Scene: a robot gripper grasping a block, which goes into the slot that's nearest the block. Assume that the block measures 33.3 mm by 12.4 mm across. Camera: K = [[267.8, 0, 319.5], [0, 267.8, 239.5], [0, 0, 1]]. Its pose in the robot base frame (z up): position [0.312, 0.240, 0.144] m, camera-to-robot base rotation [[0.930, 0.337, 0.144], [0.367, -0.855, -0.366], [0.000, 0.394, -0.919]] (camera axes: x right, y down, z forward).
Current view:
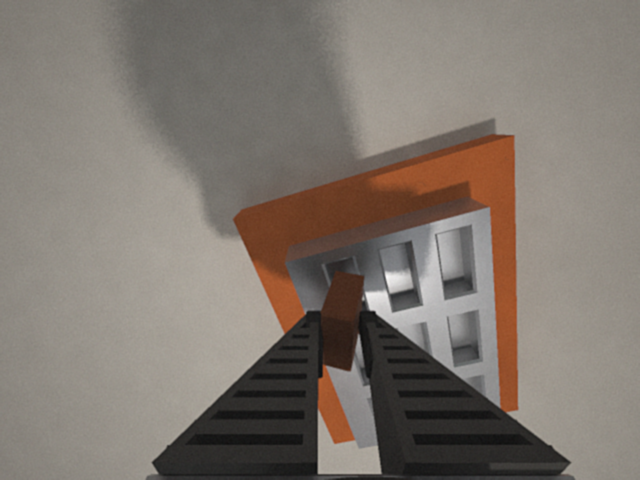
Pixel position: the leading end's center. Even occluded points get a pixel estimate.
(349, 299)

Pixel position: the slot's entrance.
(347, 292)

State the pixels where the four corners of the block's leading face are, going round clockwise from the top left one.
(338, 271), (362, 275), (358, 323), (337, 319)

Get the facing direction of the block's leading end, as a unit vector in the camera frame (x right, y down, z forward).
[0.28, -0.54, 0.79]

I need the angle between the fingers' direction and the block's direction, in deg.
17°

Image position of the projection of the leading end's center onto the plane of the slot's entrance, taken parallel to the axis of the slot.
(347, 292)

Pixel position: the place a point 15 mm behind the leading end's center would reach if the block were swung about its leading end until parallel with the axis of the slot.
(352, 321)

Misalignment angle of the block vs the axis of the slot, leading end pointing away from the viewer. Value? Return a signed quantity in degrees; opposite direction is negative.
-8

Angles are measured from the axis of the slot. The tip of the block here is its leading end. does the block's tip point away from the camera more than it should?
no

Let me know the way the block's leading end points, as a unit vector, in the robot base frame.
[0.19, 0.28, -0.94]

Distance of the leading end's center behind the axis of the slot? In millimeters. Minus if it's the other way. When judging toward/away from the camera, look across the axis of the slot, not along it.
0.0

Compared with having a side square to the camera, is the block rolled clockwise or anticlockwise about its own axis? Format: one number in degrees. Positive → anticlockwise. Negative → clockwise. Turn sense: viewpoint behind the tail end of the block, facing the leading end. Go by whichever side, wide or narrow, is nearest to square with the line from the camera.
9

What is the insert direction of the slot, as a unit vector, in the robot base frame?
[0.00, 0.00, -1.00]

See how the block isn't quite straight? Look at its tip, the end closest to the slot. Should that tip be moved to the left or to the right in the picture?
Left

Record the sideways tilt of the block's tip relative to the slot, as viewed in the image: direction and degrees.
Right, 18°

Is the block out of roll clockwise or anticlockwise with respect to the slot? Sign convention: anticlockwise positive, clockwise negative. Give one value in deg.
-17

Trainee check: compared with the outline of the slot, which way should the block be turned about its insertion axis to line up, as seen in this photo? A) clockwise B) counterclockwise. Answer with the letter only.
B
